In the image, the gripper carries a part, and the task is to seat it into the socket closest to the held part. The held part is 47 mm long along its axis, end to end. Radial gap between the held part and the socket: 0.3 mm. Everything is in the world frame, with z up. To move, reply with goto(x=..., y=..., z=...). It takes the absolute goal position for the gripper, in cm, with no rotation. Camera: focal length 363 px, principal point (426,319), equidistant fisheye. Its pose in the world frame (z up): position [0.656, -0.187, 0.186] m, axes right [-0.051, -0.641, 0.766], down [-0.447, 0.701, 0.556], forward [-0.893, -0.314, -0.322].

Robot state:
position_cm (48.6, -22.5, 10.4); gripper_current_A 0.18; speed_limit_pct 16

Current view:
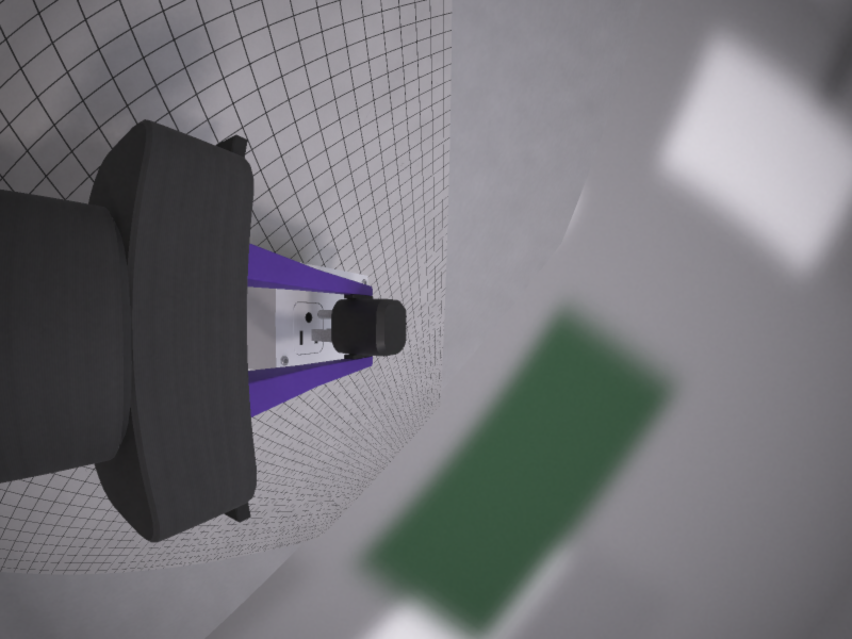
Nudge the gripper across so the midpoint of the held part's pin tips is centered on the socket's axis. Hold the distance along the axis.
goto(x=48.5, y=-22.4, z=10.5)
